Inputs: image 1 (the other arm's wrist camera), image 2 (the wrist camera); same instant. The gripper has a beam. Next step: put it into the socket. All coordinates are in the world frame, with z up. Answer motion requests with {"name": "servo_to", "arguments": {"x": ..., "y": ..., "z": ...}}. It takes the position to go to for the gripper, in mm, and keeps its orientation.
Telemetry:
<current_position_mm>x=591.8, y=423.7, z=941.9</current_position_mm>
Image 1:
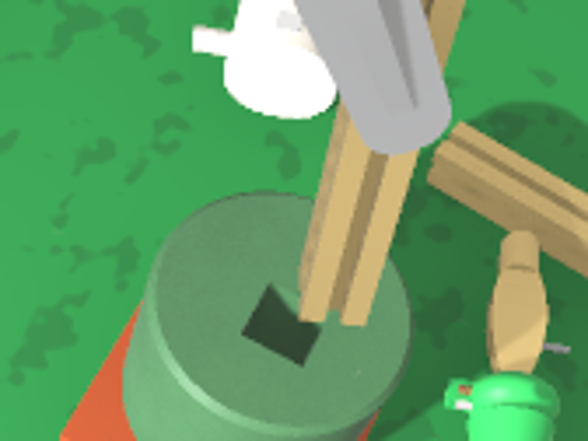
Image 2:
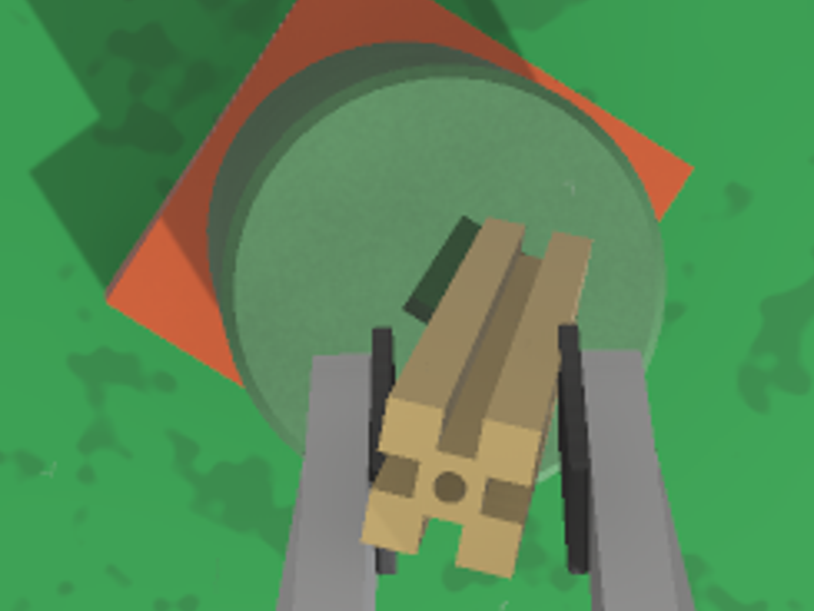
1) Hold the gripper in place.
{"name": "servo_to", "arguments": {"x": 591.8, "y": 423.7, "z": 941.9}}
